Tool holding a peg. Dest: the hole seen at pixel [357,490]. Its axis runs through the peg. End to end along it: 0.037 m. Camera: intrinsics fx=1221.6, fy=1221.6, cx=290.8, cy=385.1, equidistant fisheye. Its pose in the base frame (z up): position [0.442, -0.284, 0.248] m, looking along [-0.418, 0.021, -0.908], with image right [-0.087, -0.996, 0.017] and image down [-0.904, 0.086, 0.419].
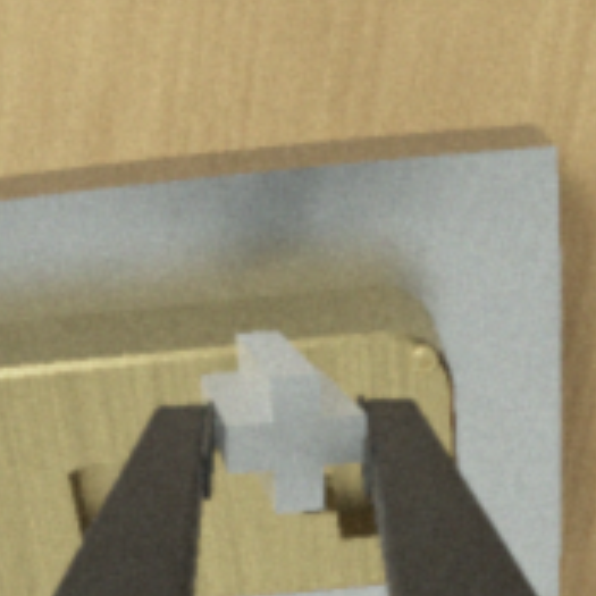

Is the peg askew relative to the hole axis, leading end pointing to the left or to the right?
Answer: left

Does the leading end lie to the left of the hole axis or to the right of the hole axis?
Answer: left

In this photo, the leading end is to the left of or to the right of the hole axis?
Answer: left

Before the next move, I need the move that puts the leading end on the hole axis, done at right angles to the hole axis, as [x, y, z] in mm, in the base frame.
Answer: [-29.0, -15.7, 0.0]

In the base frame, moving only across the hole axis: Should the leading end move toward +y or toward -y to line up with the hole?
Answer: -y

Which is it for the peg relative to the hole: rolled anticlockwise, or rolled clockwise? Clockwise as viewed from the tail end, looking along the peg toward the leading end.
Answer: clockwise

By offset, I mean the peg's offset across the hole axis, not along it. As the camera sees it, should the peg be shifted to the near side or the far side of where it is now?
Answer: the far side

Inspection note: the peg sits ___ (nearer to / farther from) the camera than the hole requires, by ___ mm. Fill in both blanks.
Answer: Nearer to, 28.7 mm

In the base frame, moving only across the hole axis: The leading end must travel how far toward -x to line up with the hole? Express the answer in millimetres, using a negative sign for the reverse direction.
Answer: 29.0

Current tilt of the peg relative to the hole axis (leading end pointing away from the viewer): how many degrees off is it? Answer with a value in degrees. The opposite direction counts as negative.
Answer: 12

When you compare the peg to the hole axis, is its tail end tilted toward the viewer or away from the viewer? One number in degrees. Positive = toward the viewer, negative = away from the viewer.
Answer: 12
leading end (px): (260, 390)
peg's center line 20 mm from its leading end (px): (278, 416)
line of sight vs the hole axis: 30°
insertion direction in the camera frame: [-0.02, -0.42, 0.91]
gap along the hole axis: 13.6 mm
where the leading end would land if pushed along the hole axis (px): (260, 358)
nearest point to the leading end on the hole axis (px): (362, 527)
